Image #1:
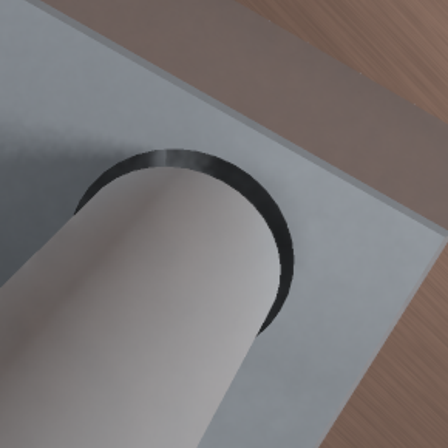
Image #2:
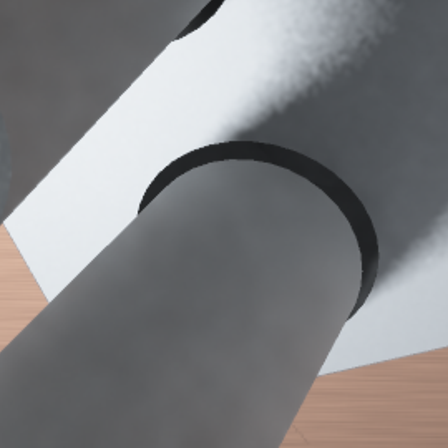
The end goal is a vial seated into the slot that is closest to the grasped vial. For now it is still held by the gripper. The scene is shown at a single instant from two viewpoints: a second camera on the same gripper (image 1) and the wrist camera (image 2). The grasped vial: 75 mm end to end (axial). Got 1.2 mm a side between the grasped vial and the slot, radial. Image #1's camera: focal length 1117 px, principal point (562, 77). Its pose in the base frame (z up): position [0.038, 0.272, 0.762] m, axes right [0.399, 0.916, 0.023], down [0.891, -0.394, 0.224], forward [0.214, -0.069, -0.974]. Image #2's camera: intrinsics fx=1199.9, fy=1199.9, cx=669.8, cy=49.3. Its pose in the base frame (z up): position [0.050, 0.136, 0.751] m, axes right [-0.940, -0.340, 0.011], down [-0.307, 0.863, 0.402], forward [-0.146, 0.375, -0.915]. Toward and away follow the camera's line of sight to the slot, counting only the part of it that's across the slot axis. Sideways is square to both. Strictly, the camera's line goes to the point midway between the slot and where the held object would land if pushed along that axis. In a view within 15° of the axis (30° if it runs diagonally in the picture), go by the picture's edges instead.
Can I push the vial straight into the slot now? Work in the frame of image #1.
Not yet. Swing the vial's back end 3° right and 5° toward the top of the picture, pivoting on its tip. Then slide it straight in.
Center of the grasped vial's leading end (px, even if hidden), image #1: (180, 258)
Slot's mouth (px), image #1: (181, 256)
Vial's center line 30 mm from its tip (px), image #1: (58, 421)
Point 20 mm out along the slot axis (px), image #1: (116, 336)
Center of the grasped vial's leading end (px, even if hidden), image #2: (255, 256)
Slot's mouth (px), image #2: (258, 247)
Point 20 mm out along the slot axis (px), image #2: (190, 370)
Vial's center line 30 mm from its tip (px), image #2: (123, 434)
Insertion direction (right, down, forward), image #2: [-0.01, -0.40, 0.92]
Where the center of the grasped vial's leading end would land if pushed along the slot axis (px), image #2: (258, 250)
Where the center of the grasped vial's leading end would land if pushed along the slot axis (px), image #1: (183, 254)
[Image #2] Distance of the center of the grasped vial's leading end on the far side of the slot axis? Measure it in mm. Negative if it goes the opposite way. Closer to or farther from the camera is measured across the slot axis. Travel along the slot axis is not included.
+0.3
